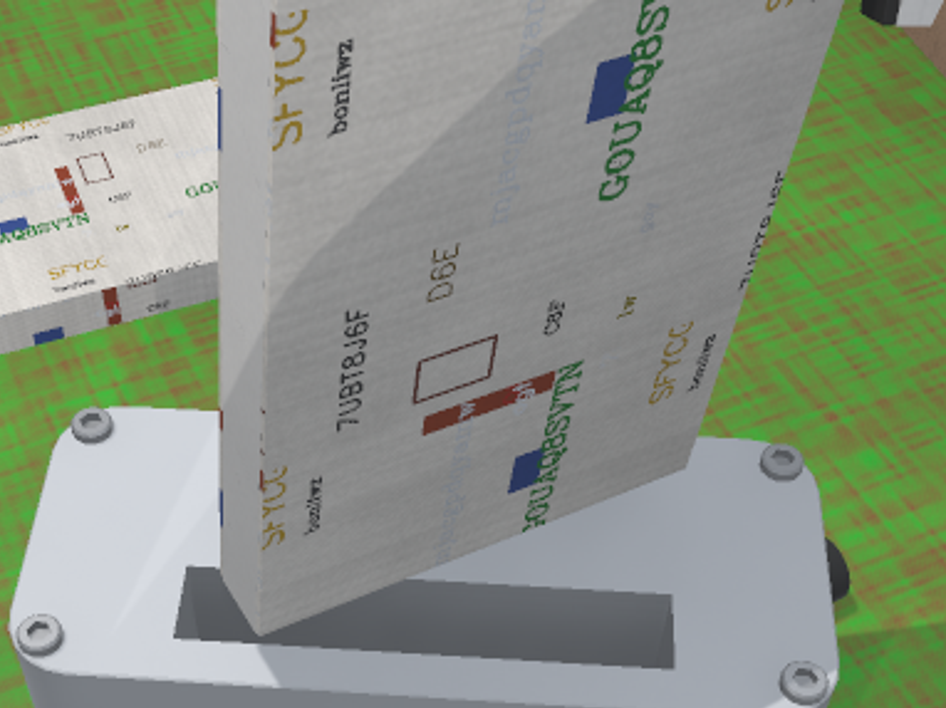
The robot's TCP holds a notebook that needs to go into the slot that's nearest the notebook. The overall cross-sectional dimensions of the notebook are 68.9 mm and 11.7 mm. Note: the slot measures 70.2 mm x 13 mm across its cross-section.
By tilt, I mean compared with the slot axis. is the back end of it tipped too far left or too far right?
right

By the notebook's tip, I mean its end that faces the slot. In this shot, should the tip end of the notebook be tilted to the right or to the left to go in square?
It should be tilted to the right.

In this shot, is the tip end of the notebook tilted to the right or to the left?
It's tilted to the left.

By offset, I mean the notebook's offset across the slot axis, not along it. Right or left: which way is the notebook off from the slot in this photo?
It's off to the right.

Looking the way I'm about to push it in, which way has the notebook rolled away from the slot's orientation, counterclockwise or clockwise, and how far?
Counterclockwise, 34°.

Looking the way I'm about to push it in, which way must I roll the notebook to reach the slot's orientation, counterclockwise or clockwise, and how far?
Clockwise, 34°.

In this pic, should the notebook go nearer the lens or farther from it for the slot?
Nearer
